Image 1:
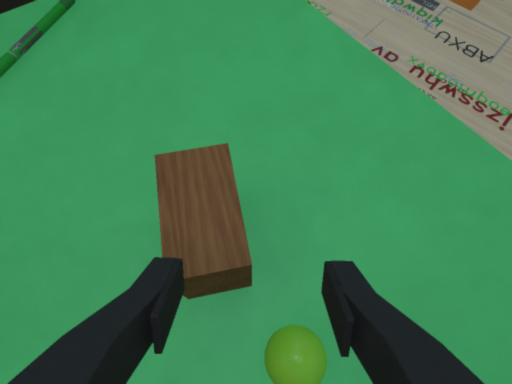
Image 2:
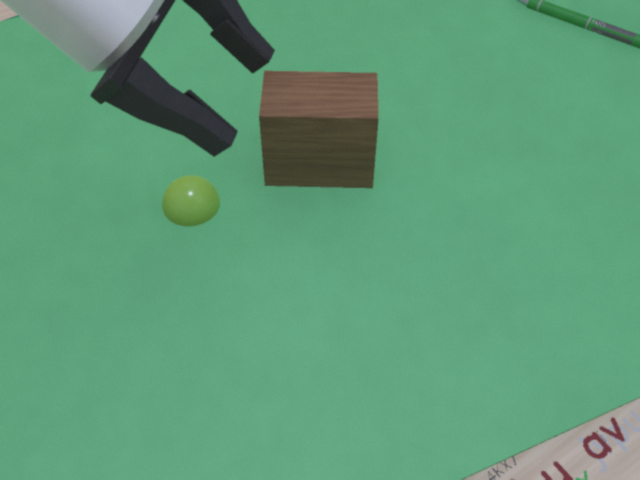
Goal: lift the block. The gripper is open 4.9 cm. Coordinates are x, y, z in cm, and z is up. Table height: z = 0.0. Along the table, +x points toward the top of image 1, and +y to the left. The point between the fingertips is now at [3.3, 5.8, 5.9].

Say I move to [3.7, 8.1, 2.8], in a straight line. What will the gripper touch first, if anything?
The block

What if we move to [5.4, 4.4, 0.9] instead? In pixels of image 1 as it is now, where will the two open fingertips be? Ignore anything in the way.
[232, 251] and [325, 253]

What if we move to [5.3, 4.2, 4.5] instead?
[232, 231] and [349, 233]

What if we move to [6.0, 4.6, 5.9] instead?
[219, 203] and [344, 205]

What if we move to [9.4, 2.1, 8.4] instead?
[286, 91] and [420, 93]
